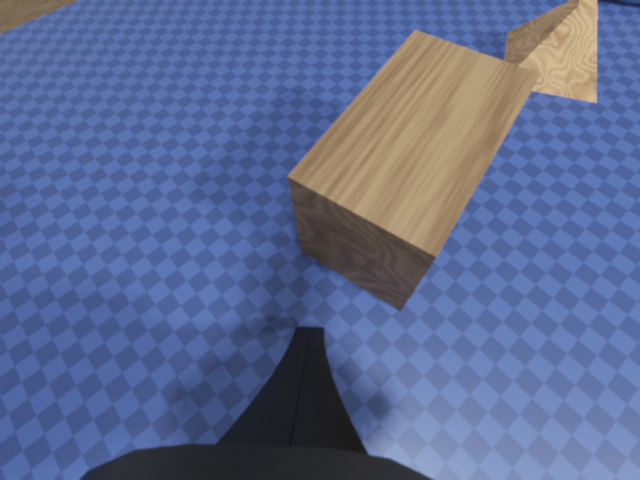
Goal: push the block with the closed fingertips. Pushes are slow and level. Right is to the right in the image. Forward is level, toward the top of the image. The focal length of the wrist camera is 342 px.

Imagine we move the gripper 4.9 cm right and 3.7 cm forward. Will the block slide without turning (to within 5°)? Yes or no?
No

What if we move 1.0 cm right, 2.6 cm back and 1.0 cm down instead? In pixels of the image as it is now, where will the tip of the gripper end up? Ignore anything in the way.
(335, 396)

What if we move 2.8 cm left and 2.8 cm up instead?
(227, 314)

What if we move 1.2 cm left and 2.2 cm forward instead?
(285, 283)

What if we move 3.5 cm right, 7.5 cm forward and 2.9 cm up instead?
(385, 148)
